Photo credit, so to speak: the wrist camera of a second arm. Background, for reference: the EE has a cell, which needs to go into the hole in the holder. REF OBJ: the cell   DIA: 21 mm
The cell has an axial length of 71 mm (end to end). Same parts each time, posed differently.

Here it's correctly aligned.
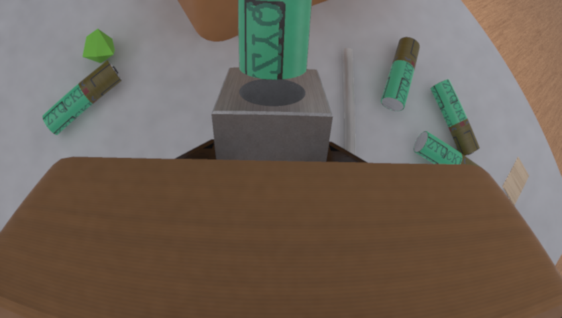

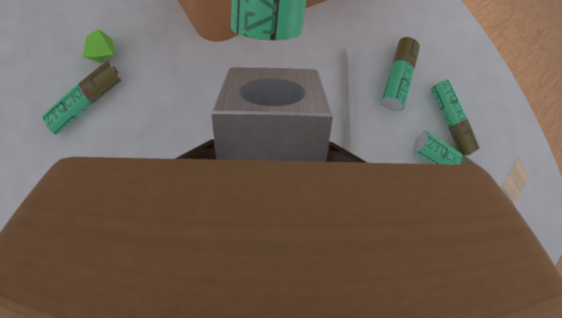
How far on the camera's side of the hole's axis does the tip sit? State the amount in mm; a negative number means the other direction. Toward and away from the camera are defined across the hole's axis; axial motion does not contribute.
-0.1
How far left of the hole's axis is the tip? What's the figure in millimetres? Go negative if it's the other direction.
2.2
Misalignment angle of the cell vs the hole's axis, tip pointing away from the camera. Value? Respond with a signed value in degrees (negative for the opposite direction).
5
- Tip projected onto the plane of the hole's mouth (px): (265, 90)

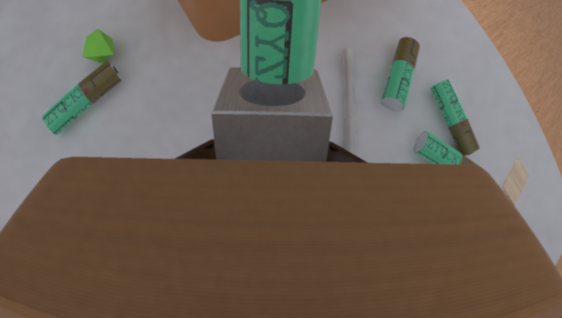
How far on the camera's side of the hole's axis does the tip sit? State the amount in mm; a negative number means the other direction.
6.4
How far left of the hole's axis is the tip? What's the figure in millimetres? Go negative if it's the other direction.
-1.3
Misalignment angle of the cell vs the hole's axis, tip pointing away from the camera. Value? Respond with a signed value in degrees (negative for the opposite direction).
5
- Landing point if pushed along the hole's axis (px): (276, 99)

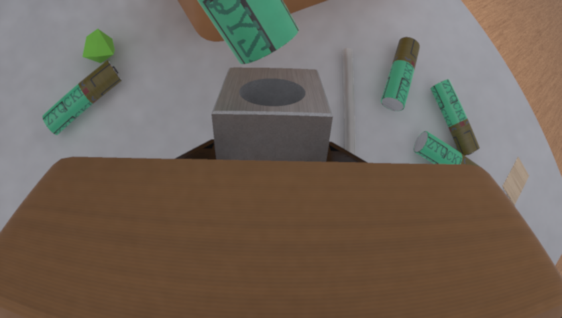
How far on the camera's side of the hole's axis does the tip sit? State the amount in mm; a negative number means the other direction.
-1.6
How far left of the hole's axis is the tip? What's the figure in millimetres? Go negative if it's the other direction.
1.4
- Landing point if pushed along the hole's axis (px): (268, 88)

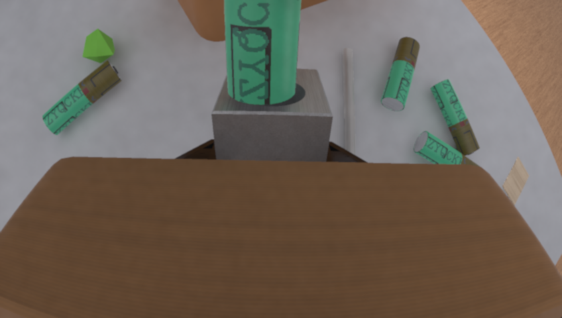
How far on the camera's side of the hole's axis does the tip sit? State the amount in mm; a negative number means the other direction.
3.5
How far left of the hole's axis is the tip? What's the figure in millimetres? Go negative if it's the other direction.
3.4
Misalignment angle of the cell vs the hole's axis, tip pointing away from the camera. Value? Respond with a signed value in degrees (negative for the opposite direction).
0
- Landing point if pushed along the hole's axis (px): (261, 95)

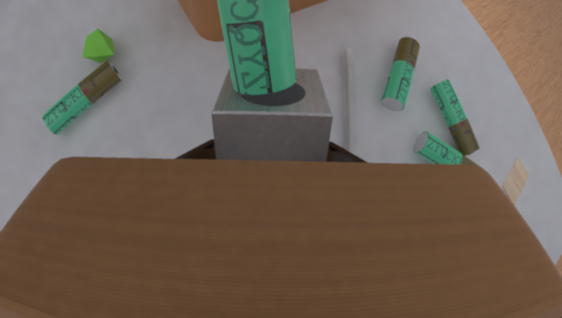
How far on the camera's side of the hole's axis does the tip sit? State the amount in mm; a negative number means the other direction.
-2.9
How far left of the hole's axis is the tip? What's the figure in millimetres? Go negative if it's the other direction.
2.5
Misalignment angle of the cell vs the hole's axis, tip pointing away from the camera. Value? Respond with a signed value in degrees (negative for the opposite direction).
-3
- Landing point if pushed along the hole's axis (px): (264, 87)

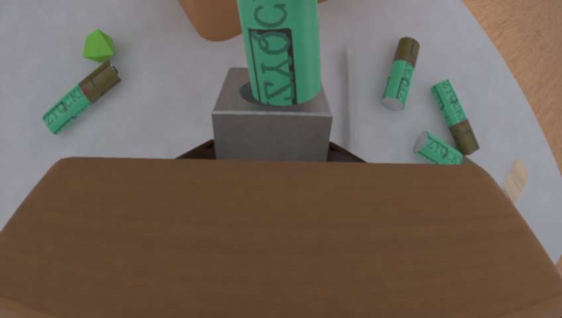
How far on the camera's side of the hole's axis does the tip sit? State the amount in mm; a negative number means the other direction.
4.5
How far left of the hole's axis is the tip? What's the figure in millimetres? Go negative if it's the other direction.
-4.4
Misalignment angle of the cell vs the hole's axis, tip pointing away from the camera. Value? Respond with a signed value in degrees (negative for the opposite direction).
4
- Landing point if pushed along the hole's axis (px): (285, 97)

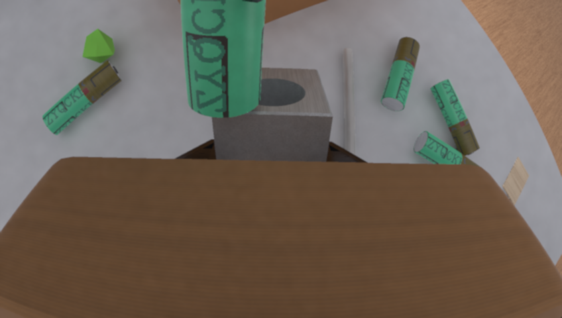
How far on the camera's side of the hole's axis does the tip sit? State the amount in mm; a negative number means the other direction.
10.0
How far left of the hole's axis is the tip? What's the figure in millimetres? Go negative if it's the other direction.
14.8
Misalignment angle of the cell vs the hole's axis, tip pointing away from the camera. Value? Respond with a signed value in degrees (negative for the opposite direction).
3
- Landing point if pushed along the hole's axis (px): (224, 106)
